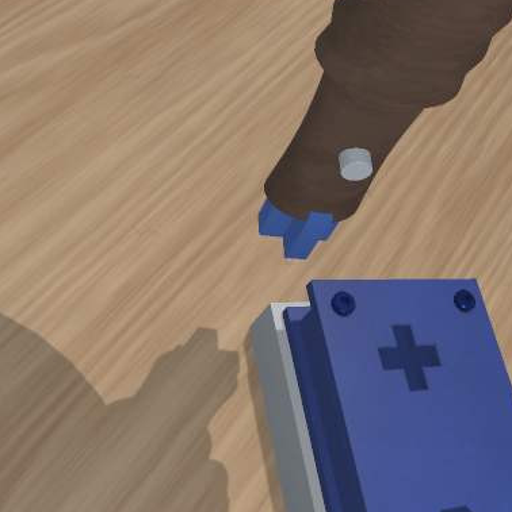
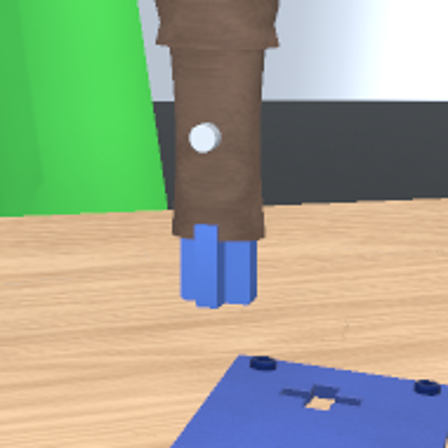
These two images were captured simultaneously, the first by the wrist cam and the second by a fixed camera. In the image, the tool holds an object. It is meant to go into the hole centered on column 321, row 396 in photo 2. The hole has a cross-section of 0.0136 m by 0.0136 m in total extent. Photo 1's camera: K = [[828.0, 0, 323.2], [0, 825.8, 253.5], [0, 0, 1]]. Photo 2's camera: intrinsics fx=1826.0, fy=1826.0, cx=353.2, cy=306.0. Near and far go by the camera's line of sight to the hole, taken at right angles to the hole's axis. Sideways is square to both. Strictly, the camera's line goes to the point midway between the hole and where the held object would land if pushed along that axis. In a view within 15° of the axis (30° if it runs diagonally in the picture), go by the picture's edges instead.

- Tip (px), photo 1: [291, 229]
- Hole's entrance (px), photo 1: [410, 356]
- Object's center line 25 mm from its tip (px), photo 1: [337, 152]
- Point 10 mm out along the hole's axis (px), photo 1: [437, 336]
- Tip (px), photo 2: [218, 300]
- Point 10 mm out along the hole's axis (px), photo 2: [327, 340]
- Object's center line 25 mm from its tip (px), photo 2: [217, 165]
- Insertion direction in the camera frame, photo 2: [-0.11, 0.96, 0.26]
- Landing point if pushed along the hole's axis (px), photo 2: [215, 339]
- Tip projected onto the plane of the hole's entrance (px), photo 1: [276, 248]
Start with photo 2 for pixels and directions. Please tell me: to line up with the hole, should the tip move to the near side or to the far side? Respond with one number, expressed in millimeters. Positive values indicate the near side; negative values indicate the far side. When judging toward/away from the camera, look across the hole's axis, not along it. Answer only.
27.4
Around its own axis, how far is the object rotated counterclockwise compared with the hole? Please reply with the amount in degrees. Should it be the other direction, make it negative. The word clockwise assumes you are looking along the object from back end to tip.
-8
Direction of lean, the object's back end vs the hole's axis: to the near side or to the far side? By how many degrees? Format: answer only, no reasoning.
1 degree to the far side
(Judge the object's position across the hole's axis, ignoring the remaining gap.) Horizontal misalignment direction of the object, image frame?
left
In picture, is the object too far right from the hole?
No
